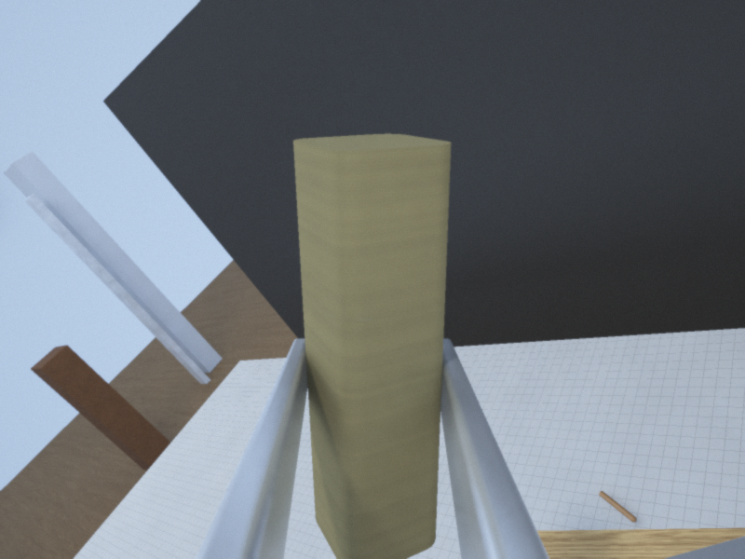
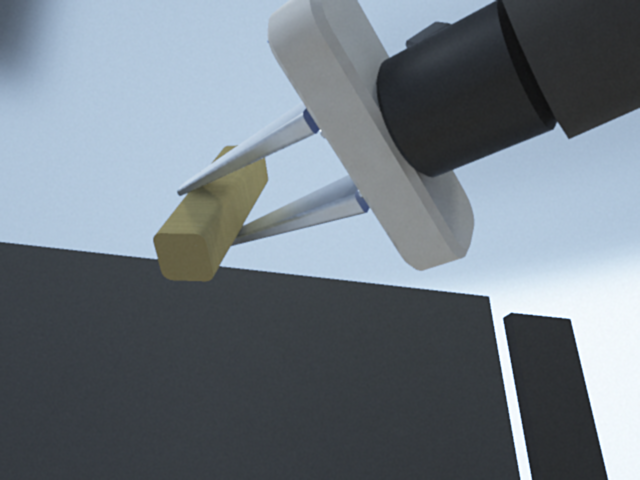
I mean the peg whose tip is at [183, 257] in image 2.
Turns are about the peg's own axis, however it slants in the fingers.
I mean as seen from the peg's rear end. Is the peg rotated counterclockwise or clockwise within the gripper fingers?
counterclockwise
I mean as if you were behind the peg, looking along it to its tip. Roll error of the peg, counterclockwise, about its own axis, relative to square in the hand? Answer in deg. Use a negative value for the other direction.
27
